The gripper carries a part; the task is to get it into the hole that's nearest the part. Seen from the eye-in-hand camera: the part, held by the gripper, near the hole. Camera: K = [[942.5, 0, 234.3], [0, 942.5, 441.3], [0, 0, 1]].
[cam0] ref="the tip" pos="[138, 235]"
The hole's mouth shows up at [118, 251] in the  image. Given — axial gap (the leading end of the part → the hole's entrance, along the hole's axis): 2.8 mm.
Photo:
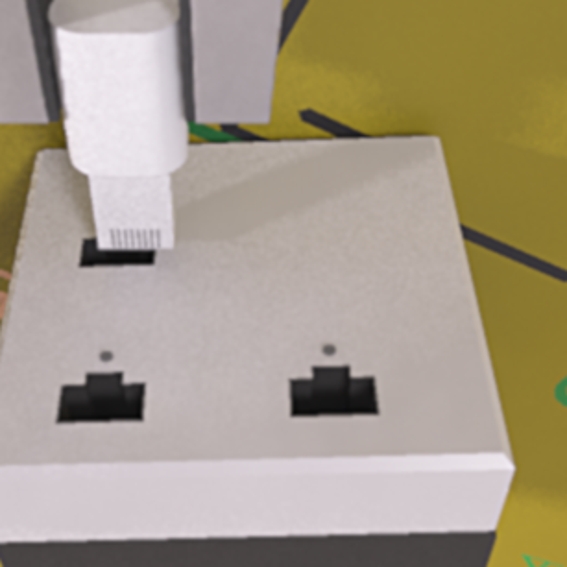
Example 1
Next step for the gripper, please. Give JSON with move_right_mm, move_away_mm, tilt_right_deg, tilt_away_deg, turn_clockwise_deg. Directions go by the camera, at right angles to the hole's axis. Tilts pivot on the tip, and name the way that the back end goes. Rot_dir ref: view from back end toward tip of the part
{"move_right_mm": -3.5, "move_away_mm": 0.2, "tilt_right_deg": -2, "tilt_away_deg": 0, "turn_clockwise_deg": 0}
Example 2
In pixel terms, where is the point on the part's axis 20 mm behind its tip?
[126, 123]
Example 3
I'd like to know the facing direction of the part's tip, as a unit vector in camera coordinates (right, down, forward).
[0.00, 0.62, 0.79]
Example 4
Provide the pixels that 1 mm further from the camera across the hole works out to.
4.1
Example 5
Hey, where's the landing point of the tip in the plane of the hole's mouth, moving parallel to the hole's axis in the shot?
[140, 249]
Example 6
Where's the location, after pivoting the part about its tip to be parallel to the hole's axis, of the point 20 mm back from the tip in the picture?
[121, 123]
